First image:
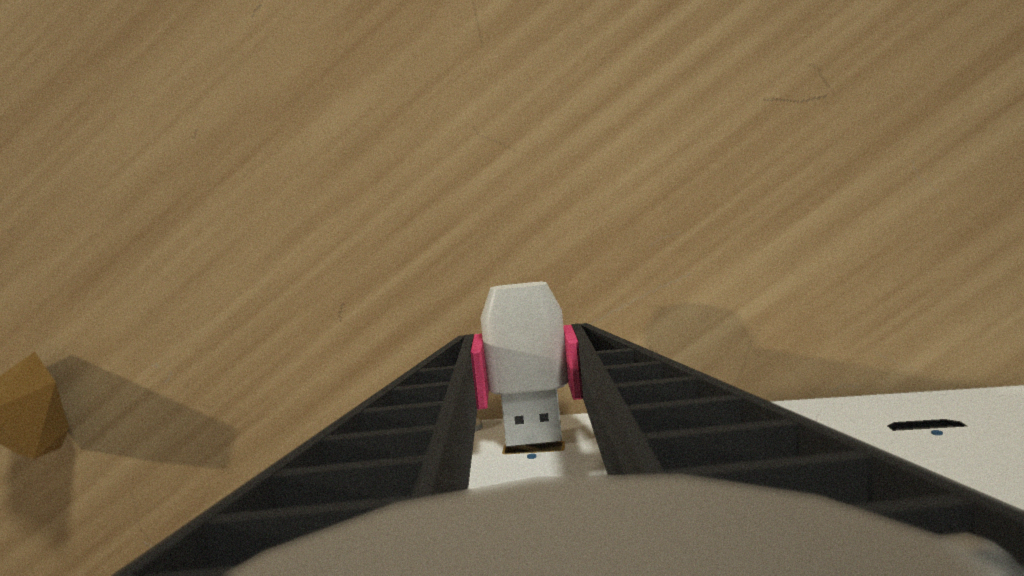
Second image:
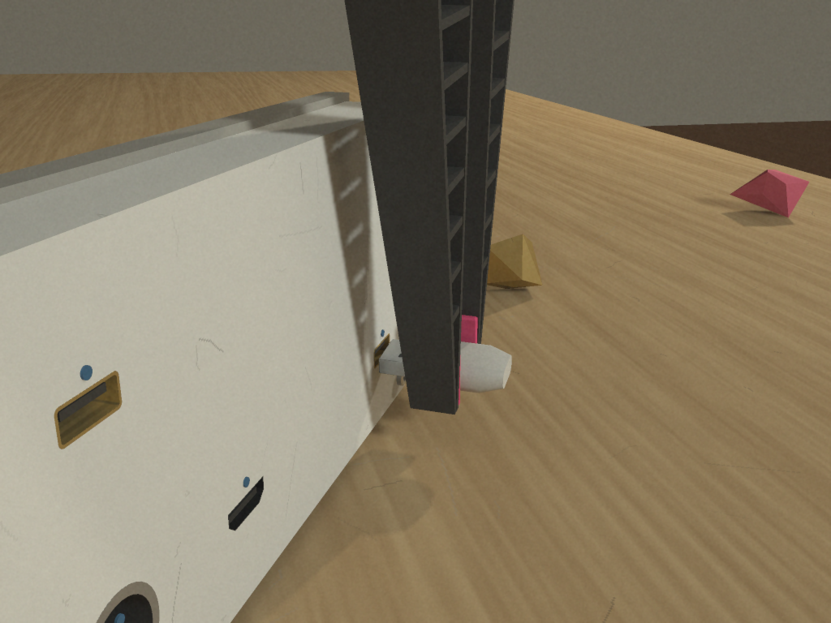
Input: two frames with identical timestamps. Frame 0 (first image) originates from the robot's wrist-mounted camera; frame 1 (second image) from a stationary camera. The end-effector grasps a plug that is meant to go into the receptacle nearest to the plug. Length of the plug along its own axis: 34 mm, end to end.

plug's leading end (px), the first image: [533, 440]
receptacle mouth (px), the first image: [533, 447]
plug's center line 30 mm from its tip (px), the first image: [520, 304]
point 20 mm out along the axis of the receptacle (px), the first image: [524, 357]
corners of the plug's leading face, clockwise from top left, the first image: [506, 439], [560, 434], [562, 441], [506, 447]
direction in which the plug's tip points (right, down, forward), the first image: [0.10, 0.98, 0.14]
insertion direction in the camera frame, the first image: [0.10, 0.98, 0.14]
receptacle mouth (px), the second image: [381, 350]
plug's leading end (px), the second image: [385, 355]
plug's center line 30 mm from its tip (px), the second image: [492, 369]
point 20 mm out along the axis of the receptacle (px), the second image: [452, 359]
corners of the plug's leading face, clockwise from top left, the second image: [392, 338], [392, 352], [378, 373], [378, 359]
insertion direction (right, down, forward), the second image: [-0.96, -0.11, 0.27]
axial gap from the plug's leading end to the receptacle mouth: 1.1 mm
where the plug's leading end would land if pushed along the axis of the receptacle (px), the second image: [381, 355]
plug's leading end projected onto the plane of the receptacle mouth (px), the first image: [534, 445]

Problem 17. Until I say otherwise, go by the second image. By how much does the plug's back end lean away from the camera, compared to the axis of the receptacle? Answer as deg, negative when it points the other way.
0.0

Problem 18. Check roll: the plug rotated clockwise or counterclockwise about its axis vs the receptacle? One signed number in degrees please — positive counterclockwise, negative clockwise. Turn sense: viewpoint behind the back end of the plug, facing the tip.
+6.2

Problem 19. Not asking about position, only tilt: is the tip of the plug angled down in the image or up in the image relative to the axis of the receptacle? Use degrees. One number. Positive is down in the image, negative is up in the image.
0.0
